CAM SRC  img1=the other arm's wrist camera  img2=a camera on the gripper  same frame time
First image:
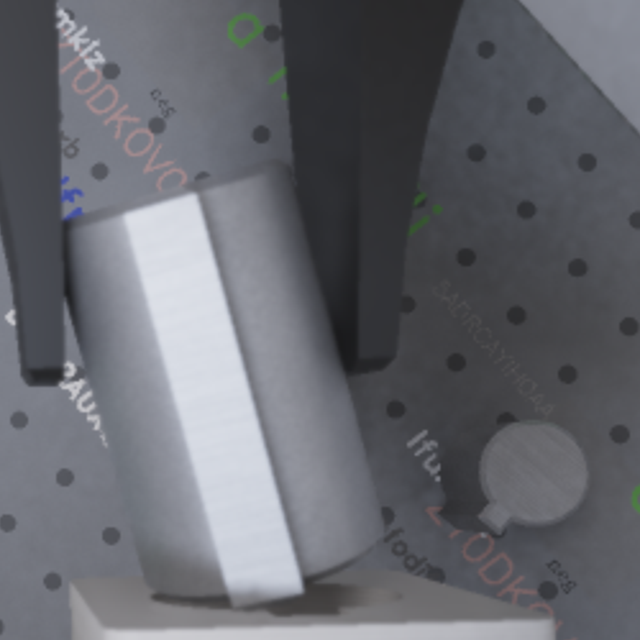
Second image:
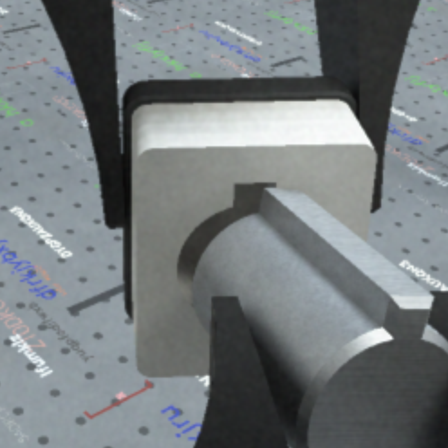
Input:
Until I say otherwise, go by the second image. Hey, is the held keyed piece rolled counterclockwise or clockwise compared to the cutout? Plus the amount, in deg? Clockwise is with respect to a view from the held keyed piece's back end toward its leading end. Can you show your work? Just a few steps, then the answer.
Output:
Across its leading end, its midline runs from (243, 349) to (274, 203)
Matched to the cutout, that would run from (258, 347) to (259, 204)
So it's rolled about 12° clockwise
=> 12 degrees clockwise
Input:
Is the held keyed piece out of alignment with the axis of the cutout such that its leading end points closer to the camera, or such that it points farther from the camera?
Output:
farther
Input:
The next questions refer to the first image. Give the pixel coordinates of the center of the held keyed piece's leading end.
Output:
(264, 561)
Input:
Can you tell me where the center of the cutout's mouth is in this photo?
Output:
(273, 595)
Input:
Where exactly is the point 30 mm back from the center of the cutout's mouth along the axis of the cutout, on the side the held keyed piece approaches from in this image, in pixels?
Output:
(261, 306)
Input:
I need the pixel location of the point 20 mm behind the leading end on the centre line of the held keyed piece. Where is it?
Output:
(214, 376)
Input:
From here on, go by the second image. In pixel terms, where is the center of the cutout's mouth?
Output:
(250, 267)
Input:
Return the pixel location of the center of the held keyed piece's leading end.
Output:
(259, 277)
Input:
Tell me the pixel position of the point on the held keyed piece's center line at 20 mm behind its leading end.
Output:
(315, 339)
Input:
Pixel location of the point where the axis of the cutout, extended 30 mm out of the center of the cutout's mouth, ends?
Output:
(284, 392)
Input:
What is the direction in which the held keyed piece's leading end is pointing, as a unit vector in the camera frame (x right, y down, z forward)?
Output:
[-0.27, -0.25, 0.93]
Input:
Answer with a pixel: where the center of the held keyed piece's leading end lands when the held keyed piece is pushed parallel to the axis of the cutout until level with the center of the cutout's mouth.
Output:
(255, 265)
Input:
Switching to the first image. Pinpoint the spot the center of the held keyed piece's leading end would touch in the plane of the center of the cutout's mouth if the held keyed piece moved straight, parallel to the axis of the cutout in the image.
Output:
(266, 595)
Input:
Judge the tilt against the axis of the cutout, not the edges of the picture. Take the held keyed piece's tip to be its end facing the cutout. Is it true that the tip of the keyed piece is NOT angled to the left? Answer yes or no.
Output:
yes
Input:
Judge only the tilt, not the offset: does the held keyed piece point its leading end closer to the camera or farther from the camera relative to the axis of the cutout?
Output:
farther
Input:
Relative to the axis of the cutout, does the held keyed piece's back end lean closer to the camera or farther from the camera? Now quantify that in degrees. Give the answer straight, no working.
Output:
11 degrees closer
